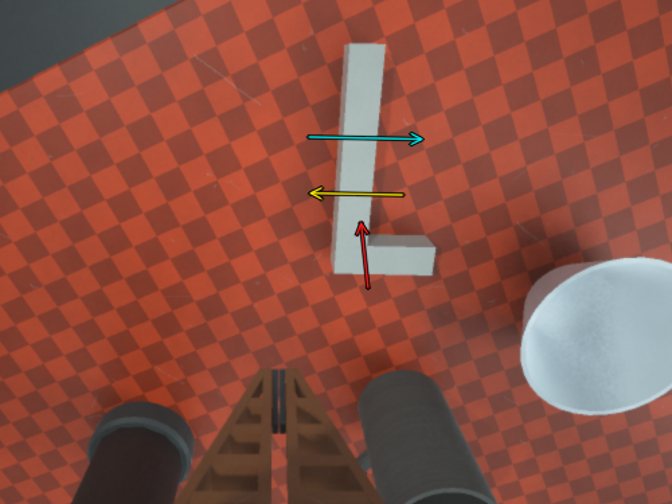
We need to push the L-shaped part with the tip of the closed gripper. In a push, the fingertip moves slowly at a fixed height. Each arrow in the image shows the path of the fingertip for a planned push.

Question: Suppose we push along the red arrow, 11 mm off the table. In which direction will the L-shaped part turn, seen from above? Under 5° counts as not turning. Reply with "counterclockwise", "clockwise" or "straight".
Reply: straight
